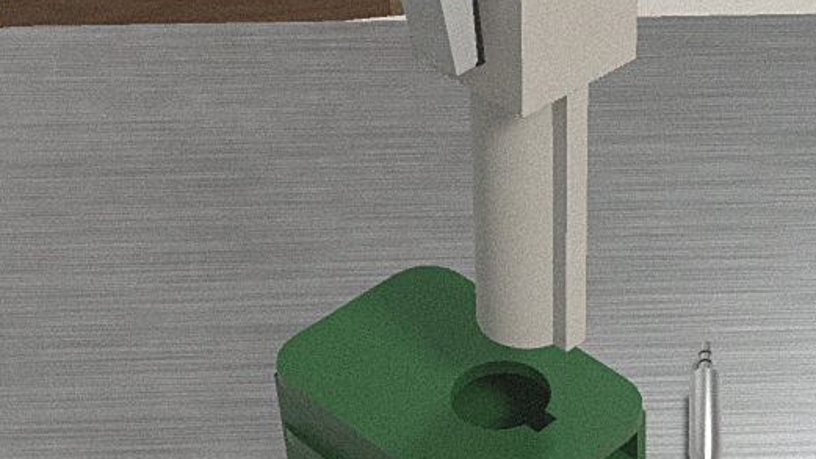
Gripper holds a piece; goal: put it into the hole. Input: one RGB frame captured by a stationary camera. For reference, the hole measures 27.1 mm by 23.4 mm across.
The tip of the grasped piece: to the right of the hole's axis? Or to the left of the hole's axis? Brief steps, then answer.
Leading end at (527, 319), hole at (500, 394)
Gap along the axis ≈ 19.3 mm
Pushed straight in, it lands at (530, 382)
Its miss has a component of 30.7 px right
Scale that way ≈ 4.34 px/mm
Offset = 30.7 / 4.34 = 7.1 mm
Final answer: Right
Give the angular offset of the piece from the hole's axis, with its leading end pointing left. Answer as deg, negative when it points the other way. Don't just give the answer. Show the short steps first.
Leading end at (527, 319)
50 mm back along its center line: (525, 135)
If it were straight, that would be at (519, 138)
The difference has a component of 6.3 px right
At about 4.77 px/mm, that's 6.3 / 4.77 = 1.3 mm
Its top leans asin(1.3 / 50) = 1° that way, so its leading end points left
Final answer: 1
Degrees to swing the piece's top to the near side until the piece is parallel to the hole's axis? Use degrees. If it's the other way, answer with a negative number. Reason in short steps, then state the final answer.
Leading end at (527, 319)
50 mm back along its center line: (525, 135)
If it were straight, that would be at (519, 138)
The difference has a component of 3.4 px to the far side
At about 2.73 px/mm, that's 3.4 / 2.73 = 1.2 mm
Its top leans asin(1.2 / 50) = 1° that way, so its leading end points to the near side
Final answer: 1
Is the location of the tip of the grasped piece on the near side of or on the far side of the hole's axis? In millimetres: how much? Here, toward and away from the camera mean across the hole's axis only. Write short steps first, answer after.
Leading end at (527, 319), hole at (500, 394)
Gap along the axis ≈ 19.3 mm
Pushed straight in, it lands at (530, 382)
Its miss has a component of 10.0 px to the far side
Scale that way ≈ 2.93 px/mm
Offset = 10.0 / 2.93 = 3.4 mm
Final answer: Far side, 3.4 mm
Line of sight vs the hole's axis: 47°
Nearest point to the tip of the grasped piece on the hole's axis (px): (496, 331)
